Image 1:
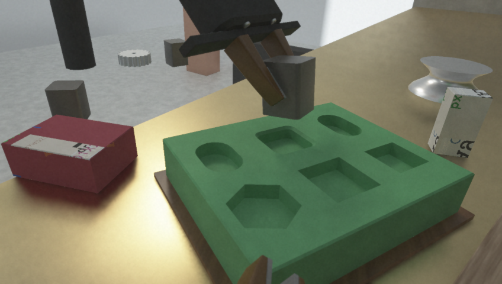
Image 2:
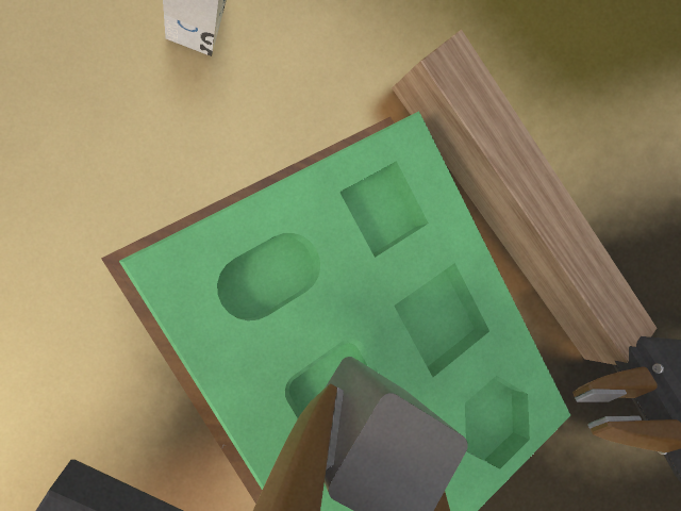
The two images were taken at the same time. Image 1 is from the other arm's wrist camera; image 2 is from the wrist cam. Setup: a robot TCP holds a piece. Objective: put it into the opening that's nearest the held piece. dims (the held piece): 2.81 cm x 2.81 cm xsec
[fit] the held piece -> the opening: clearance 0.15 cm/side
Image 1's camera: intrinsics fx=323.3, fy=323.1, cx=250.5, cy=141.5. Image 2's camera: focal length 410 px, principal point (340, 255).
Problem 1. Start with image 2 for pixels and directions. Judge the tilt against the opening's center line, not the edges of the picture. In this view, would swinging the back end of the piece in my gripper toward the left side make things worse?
Yes

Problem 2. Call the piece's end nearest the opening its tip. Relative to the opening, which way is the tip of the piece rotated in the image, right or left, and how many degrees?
Right, 6 degrees

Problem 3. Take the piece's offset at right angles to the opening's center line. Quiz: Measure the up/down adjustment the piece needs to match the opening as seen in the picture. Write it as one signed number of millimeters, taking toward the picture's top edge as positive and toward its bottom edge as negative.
-0.7 mm

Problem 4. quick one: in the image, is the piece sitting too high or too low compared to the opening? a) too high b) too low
a

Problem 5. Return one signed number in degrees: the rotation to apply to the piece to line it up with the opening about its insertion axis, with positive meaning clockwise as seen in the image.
27

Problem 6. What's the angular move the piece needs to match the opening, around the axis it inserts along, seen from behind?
27 degrees clockwise

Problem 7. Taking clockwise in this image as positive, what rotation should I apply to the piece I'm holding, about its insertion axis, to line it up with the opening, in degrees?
+27°

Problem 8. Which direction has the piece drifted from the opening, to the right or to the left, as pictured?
It has drifted to the left.

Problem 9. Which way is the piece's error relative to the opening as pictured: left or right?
Left

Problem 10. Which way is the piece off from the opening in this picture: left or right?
left

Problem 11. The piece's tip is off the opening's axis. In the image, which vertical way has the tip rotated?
Up

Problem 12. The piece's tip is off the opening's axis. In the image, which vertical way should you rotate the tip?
Down

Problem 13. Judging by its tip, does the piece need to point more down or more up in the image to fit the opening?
down
